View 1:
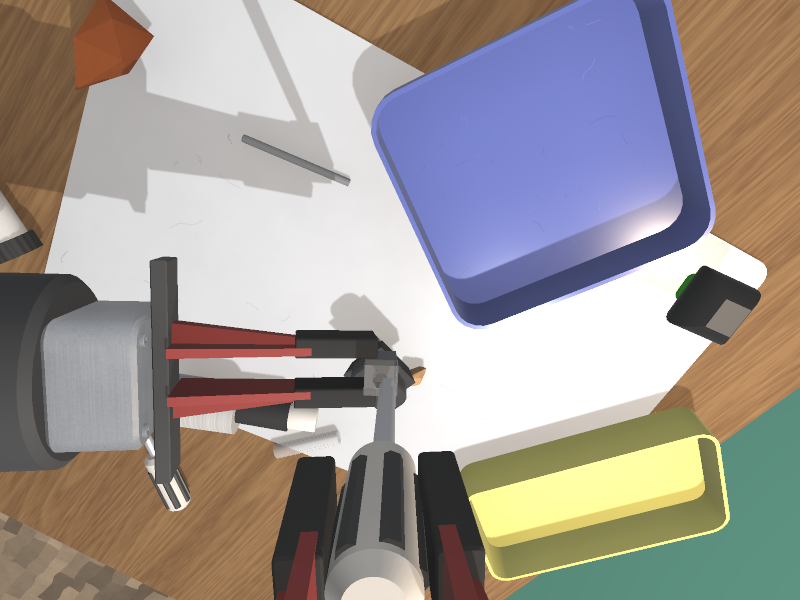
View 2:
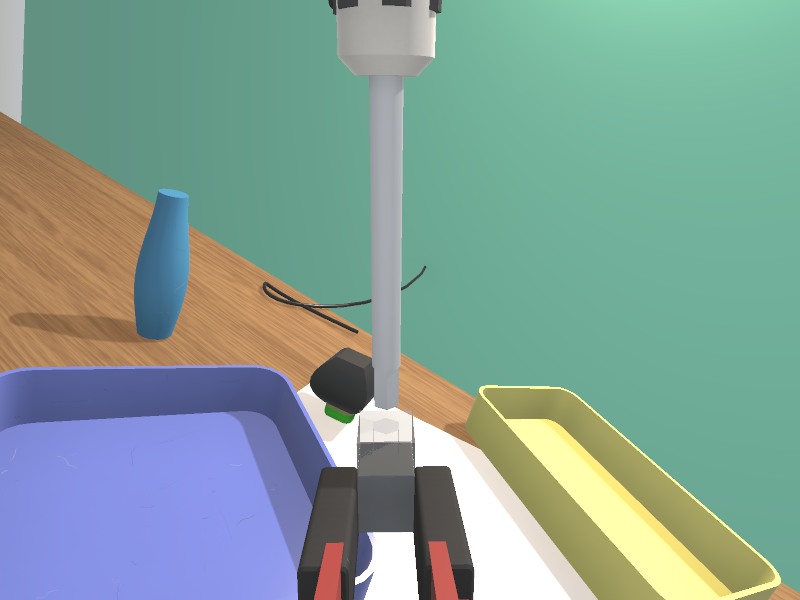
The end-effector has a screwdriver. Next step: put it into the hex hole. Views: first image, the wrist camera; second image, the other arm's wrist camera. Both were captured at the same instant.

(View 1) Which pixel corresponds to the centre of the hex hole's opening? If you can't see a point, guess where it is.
[380, 380]

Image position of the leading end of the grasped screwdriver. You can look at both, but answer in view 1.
[387, 384]

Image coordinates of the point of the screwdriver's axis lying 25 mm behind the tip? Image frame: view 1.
[386, 407]

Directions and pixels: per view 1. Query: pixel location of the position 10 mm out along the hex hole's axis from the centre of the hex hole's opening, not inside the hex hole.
[381, 388]

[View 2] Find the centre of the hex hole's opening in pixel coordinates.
[386, 425]

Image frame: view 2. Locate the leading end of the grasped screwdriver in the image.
[386, 403]

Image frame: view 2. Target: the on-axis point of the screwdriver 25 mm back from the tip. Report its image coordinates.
[386, 301]

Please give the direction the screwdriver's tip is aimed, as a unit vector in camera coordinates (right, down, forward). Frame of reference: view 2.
[-0.01, 0.93, 0.37]

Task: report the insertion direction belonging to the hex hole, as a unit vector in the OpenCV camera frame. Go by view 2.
[-0.01, 0.95, 0.32]

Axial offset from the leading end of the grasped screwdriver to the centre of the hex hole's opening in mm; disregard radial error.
4.3 mm

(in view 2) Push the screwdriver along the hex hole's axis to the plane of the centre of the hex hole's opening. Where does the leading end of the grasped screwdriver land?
[386, 420]

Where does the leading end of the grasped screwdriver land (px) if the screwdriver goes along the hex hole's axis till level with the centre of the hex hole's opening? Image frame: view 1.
[387, 381]

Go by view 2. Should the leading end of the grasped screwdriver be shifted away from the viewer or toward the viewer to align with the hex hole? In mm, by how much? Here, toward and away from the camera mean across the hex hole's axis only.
toward, 2.5 mm

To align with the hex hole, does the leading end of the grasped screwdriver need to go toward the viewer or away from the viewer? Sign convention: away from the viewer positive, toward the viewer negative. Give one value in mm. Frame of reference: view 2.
-2.5

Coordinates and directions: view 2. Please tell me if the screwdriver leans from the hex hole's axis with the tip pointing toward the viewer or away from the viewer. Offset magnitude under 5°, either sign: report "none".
none

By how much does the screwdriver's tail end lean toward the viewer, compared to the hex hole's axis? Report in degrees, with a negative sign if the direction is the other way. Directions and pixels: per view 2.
+3

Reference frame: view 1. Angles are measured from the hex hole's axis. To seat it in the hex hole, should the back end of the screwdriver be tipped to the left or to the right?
right

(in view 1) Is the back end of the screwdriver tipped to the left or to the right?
left

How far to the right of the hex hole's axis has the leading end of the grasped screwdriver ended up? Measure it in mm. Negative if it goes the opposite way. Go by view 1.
+2.5

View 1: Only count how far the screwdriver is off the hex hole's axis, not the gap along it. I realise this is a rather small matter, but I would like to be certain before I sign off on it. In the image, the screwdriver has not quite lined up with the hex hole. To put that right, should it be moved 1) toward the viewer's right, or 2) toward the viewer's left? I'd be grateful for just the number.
2
